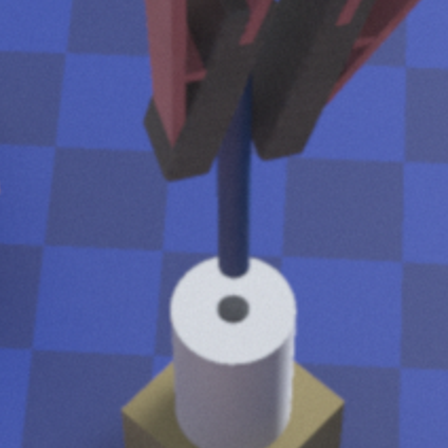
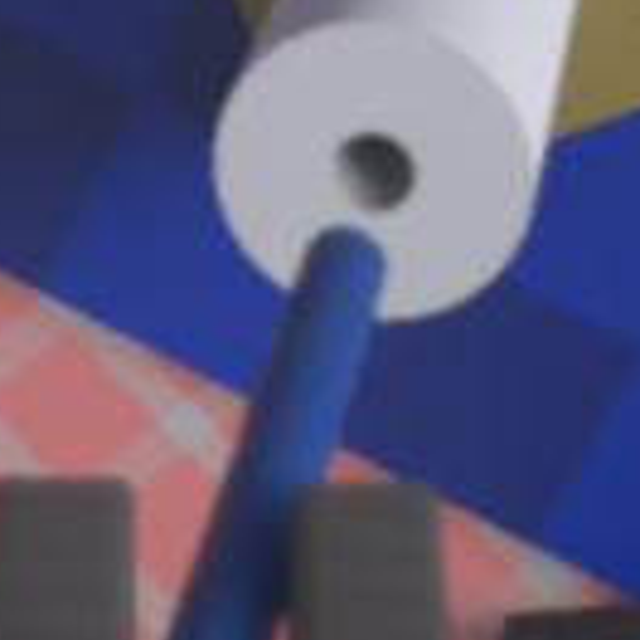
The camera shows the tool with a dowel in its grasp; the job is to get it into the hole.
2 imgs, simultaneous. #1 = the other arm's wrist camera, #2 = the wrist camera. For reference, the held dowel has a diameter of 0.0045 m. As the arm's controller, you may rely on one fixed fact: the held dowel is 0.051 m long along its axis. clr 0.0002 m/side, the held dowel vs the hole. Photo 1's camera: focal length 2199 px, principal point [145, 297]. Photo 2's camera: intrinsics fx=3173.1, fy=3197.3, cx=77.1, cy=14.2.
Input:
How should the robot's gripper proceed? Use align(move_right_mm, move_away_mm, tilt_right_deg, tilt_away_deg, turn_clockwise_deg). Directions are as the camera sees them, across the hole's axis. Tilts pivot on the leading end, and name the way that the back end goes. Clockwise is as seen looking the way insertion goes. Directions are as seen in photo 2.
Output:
align(-0.1, 0.0, 0, 0, 0)

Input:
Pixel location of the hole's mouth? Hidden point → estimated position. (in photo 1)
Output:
[233, 309]

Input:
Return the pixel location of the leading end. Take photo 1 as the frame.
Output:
[234, 265]

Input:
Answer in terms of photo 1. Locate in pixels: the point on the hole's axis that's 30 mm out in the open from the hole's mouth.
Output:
[233, 195]

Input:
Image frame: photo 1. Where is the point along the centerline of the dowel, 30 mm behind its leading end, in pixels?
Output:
[234, 142]

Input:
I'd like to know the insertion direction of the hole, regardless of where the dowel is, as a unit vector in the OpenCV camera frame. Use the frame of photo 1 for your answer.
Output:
[0.03, 0.51, 0.86]

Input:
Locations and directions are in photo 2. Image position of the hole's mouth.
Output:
[373, 172]

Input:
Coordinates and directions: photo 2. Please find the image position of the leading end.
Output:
[344, 265]

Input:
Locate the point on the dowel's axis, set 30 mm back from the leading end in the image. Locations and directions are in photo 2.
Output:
[250, 551]

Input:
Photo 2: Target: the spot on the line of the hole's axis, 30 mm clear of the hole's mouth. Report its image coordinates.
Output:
[289, 424]

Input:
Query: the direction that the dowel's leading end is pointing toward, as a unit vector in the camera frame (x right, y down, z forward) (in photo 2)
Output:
[0.22, -0.35, 0.91]

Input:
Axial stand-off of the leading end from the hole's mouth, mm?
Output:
12 mm

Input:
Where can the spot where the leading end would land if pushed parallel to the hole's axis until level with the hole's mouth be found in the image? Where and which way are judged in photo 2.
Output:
[375, 173]

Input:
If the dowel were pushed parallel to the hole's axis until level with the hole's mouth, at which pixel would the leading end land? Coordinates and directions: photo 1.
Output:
[233, 308]
